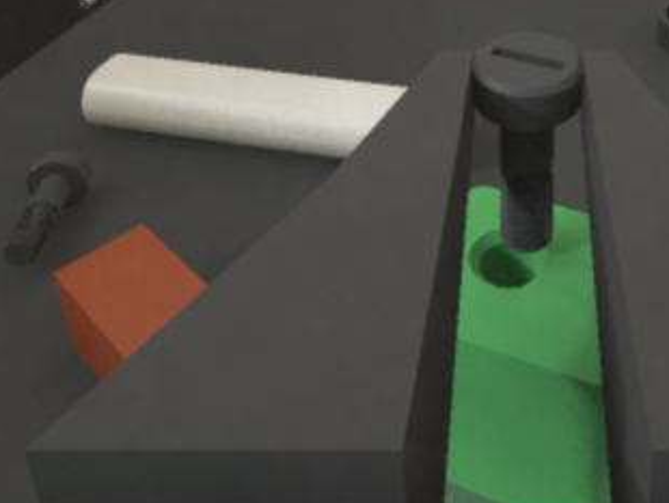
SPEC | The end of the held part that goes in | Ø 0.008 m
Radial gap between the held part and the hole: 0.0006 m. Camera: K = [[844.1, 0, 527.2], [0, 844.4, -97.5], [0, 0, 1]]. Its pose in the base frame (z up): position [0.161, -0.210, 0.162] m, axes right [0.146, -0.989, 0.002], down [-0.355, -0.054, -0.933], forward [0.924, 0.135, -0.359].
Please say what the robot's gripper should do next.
Swing the held part's top 2° to the far side, pivoting on its leading end. Move the held part 2.6 mm left and 0.9 mm to the near side. Then guide it straight in.

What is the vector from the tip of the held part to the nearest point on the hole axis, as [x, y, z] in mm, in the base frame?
[-1.3, 2.4, 0.0]

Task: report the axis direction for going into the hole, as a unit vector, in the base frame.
[0.00, 0.00, -1.00]

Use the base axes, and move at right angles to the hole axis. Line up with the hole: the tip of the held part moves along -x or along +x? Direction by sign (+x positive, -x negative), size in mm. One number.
-1.3

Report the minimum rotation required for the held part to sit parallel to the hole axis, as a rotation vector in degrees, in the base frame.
[0, 2, 0]
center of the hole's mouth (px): (509, 256)
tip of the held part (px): (526, 234)
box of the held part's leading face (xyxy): [500, 216, 552, 254]
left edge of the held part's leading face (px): (500, 234)
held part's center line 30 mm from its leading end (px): (527, 65)
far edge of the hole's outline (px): (509, 234)
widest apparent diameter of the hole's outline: 62 px
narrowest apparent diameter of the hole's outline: 46 px
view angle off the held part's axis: 45°
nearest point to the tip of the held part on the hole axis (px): (509, 239)
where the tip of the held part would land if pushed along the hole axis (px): (526, 252)
